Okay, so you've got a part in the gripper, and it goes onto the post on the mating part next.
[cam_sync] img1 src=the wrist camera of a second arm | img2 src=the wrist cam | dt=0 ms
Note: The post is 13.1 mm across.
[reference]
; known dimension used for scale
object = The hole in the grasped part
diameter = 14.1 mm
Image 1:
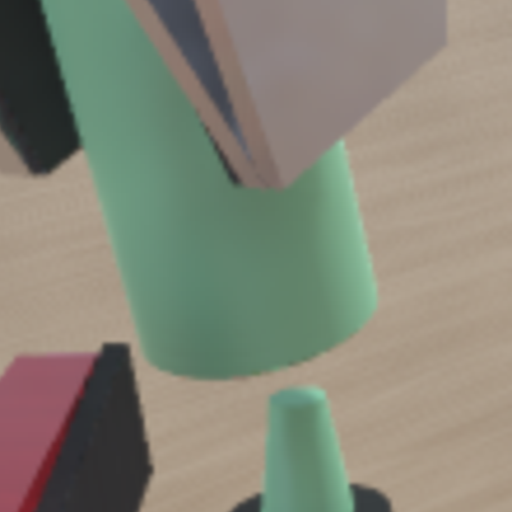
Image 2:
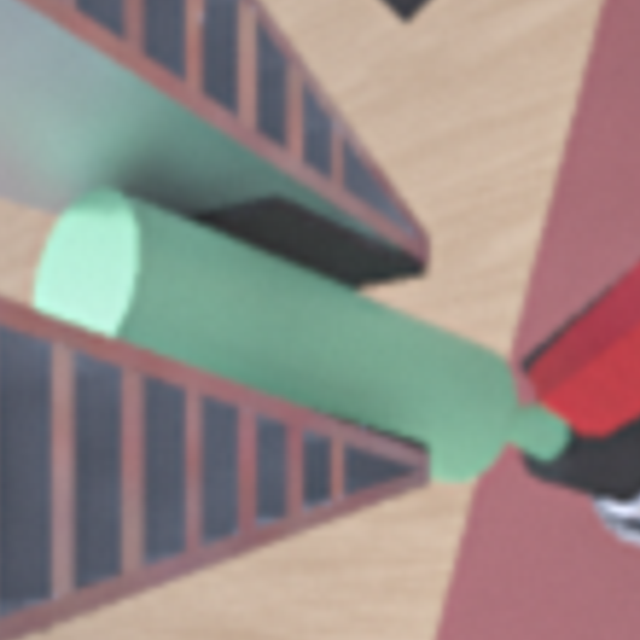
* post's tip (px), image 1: (297,396)
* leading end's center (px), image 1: (261,323)
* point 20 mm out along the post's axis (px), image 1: (271,115)
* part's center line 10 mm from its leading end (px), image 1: (227,190)
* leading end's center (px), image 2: (464,414)
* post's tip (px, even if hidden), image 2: (494,417)
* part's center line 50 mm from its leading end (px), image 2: (90,281)
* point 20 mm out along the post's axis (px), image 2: (353,377)
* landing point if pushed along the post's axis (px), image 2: (501,425)
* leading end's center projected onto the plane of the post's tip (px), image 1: (268,400)

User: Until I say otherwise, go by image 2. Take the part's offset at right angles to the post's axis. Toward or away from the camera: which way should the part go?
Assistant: Away from the camera

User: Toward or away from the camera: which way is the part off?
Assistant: Toward the camera

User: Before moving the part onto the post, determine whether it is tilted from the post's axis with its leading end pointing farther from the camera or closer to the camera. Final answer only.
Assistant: farther

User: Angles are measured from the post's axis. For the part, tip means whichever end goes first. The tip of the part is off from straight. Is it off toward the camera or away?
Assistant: away

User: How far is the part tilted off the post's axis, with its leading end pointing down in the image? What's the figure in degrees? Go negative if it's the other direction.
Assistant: +3

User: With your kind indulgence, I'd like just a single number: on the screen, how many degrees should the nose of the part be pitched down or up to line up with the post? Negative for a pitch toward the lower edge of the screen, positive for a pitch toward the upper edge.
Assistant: +3°

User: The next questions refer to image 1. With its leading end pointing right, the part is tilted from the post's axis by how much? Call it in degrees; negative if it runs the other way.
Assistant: +8

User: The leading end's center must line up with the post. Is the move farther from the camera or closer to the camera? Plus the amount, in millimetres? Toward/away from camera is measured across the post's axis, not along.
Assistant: farther, 0.2 mm
